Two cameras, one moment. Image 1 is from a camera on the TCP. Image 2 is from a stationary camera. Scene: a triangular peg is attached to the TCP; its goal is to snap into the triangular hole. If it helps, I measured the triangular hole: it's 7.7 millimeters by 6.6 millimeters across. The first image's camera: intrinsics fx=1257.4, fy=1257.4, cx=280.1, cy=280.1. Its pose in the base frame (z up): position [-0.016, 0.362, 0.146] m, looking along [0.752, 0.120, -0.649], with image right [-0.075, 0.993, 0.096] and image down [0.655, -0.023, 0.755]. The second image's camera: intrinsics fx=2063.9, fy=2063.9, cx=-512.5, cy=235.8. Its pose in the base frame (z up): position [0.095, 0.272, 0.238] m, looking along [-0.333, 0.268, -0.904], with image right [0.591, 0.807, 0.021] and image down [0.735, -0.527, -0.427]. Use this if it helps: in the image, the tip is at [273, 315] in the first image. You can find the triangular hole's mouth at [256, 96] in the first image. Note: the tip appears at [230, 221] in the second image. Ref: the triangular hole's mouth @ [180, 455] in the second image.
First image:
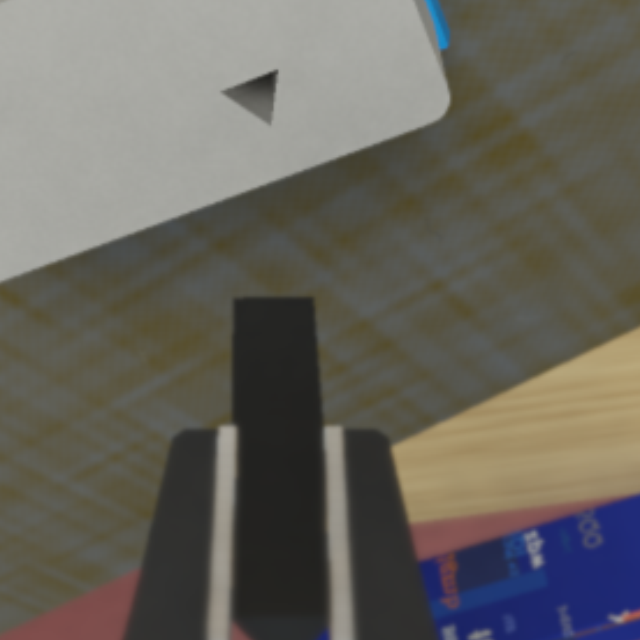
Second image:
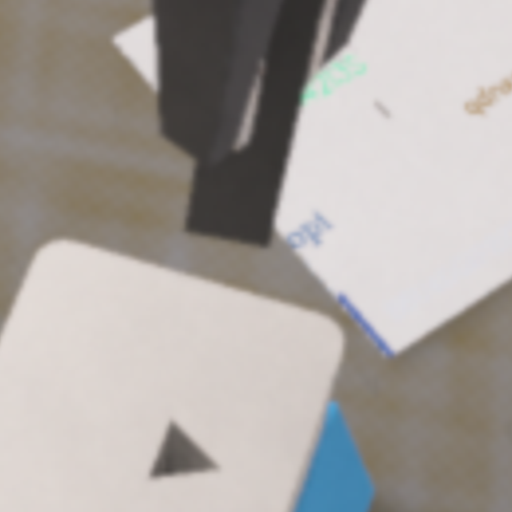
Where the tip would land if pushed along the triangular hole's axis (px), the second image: [197, 439]
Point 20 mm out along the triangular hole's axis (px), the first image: [251, 181]

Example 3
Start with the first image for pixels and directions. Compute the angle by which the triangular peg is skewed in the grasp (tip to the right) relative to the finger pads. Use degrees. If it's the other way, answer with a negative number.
-1
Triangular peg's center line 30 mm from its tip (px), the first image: [281, 568]

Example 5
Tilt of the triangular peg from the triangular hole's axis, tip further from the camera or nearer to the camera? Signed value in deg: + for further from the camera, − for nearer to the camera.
0
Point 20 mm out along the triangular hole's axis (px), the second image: [192, 366]
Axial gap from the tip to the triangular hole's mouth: 43.9 mm

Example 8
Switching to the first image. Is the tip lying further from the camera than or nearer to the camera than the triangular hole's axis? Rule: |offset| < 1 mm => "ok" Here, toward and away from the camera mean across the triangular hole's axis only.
ok
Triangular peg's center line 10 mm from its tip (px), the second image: [243, 156]

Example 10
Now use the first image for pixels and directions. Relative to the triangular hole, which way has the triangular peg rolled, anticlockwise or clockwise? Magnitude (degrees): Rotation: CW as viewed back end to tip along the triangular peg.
Clockwise, 23°

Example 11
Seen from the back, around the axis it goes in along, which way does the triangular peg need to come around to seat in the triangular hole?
Counterclockwise
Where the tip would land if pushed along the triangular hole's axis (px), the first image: [278, 95]
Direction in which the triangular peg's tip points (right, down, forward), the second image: [0.19, 0.54, 0.82]

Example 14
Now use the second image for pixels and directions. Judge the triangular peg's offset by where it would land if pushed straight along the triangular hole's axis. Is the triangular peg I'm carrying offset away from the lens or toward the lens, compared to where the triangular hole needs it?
It's offset away from the lens.

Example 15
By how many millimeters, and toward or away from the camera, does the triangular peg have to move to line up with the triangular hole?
2.2 mm toward the camera.
